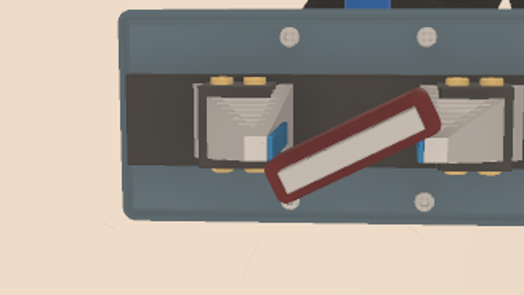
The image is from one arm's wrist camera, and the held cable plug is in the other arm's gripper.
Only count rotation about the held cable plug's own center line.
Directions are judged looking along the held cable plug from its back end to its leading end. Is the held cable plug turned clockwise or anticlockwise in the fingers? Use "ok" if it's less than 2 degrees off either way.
clockwise
